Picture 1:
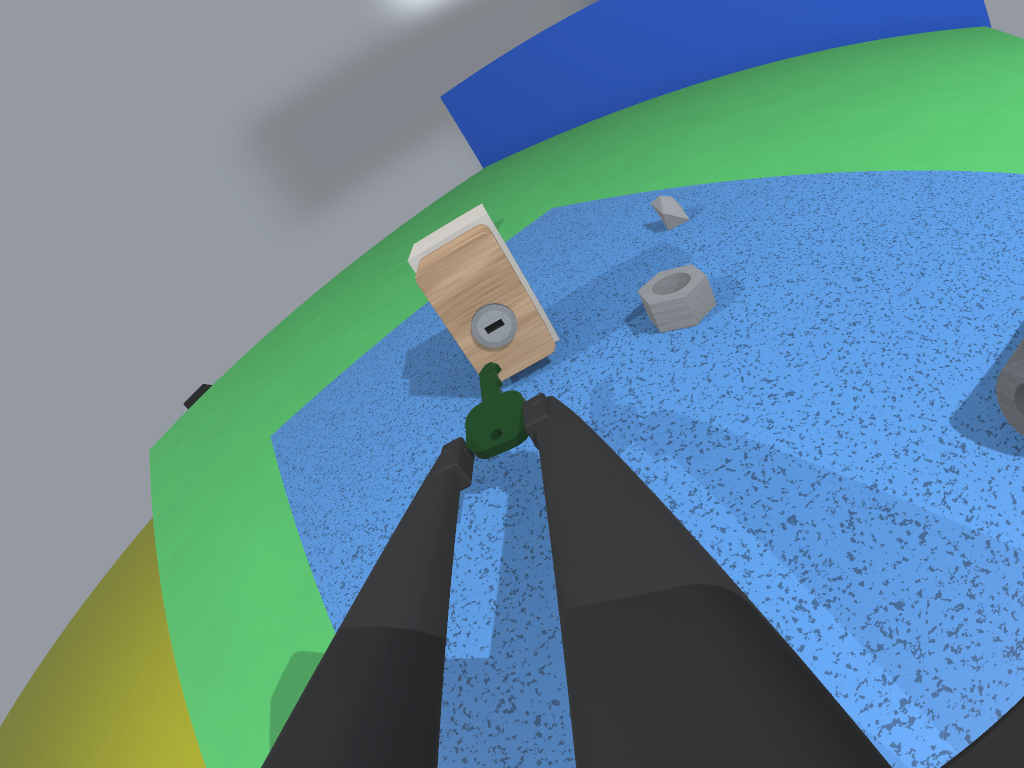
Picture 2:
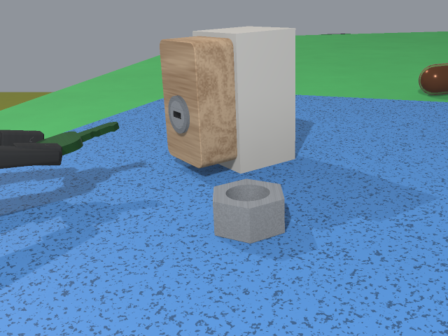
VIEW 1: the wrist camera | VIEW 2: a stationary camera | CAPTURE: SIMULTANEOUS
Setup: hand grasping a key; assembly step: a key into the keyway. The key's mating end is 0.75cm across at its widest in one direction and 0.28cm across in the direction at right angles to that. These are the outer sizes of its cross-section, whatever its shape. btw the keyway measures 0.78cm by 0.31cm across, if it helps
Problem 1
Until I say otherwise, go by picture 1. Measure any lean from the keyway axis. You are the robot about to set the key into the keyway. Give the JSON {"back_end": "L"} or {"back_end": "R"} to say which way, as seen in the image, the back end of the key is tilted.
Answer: {"back_end": "L"}
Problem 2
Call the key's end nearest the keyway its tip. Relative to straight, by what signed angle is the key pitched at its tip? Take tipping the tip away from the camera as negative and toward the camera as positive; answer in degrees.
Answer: +12°
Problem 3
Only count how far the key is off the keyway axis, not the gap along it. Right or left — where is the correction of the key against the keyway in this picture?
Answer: Right
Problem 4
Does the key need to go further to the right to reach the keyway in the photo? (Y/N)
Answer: Y
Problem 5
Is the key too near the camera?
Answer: No
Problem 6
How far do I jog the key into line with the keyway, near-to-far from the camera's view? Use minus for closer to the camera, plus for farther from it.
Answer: -2.7 mm
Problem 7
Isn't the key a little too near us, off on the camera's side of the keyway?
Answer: No
